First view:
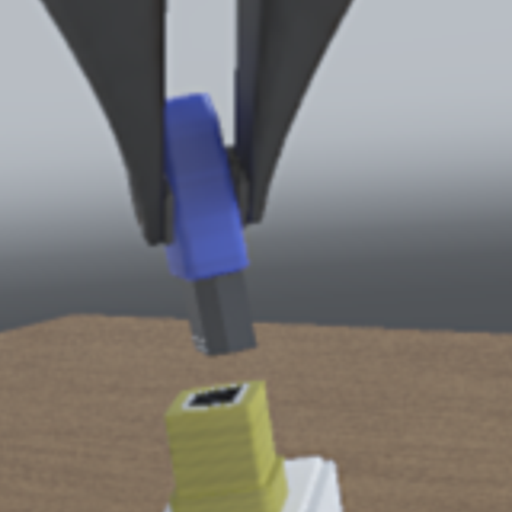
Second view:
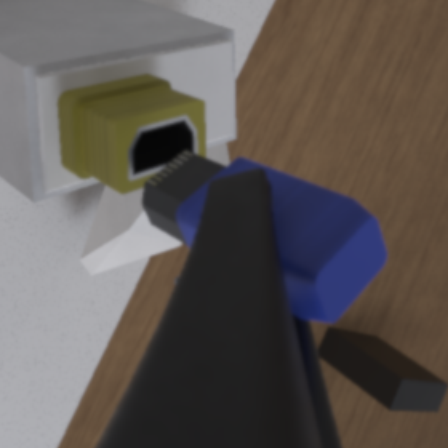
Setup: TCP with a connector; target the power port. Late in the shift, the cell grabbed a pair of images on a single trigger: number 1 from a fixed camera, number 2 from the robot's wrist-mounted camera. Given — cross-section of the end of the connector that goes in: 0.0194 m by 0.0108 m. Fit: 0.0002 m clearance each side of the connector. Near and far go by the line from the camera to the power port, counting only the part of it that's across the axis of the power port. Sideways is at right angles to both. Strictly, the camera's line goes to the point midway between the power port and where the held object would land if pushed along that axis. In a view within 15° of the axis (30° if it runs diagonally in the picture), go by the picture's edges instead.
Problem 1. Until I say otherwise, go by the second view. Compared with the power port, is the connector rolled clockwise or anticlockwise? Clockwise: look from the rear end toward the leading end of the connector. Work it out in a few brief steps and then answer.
Across its leading end, its midline runs from (142, 207) to (201, 159)
Matched to the power port, that would run from (139, 194) to (203, 172)
So it's rolled about 21° anticlockwise
Answer: anticlockwise
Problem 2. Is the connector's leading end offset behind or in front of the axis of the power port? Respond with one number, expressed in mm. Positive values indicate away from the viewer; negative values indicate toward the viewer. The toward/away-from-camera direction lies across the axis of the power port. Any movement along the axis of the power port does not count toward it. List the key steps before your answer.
The second view: leading end at (172, 182), power port at (163, 145)
The first view: leading end at (224, 348), power port at (214, 397)
Let g be the gap along the axis, d the offset away from the second view's camera, and s the offset downward in the second view
s ≈ 7.4 mm
In the second view it looks 5.9 mm out along the axis: 0.63 g + 0.78 d - 0.03 s = 5.9
In the first view it looks 10.6 mm out along the axis: 0.98 g + 0.13 d - 0.13 s = 10.6
Solving: g = 12.0 mm, d = -1.9 mm
Answer: -1.9
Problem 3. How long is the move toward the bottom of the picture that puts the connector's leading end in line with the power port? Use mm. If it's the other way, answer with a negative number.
-7.4
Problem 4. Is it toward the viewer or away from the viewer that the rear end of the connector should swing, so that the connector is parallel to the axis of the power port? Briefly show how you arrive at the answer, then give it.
Leading end at (172, 182)
50 mm back along its center line: (322, 254)
If it were straight, that would be at (323, 262)
The difference has a component of 4.1 px toward the viewer
At about 3.07 px/mm, that's 4.1 / 3.07 = 1.3 mm
Its rear end leans asin(1.3 / 50) = 1° that way, so its leading end points away from the viewer
Answer: away
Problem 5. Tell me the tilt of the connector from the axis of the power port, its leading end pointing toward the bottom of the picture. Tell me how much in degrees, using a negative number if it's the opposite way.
+2
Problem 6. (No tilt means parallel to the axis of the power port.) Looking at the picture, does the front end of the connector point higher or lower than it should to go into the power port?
lower
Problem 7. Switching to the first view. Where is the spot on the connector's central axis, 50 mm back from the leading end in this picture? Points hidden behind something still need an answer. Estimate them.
(181, 131)
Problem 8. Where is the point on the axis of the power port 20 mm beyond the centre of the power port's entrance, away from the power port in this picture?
(201, 312)
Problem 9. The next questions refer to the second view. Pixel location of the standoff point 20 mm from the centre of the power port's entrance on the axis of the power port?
(211, 167)
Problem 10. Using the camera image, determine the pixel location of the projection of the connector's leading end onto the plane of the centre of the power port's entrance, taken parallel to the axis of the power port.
(145, 168)
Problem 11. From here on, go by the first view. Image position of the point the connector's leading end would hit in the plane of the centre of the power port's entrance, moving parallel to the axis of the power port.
(232, 399)
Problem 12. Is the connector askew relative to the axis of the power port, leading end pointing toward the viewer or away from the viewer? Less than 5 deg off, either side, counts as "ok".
ok
